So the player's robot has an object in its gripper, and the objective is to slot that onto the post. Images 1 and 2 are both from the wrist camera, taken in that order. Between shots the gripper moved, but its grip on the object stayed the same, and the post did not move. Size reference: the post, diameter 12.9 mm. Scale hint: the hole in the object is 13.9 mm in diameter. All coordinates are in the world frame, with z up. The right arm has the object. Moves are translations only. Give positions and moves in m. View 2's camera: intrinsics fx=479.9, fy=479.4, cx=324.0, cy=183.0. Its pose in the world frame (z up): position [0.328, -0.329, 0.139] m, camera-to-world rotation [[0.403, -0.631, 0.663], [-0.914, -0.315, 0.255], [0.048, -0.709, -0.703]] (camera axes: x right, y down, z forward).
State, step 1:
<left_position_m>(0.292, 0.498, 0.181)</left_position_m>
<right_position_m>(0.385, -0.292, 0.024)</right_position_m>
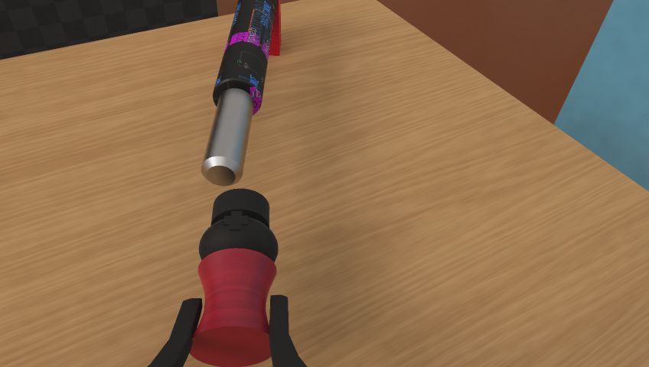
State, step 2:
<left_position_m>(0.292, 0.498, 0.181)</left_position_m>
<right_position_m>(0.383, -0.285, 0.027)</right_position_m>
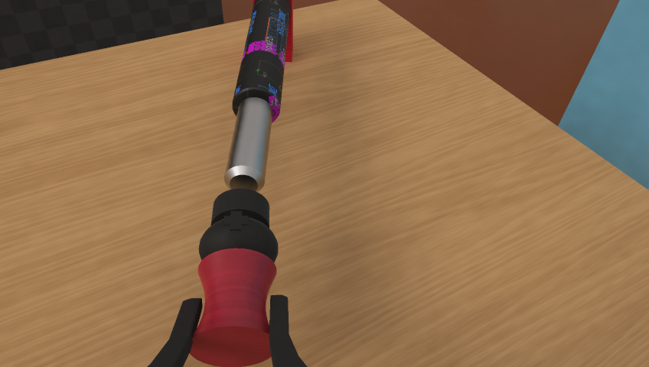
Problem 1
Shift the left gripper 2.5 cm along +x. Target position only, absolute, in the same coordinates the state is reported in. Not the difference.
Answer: (0.317, 0.498, 0.181)
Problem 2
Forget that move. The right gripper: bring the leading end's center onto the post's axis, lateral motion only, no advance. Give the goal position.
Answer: (0.383, -0.285, 0.029)
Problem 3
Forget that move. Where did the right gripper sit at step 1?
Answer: (0.385, -0.292, 0.024)
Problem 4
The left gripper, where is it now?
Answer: (0.292, 0.498, 0.181)
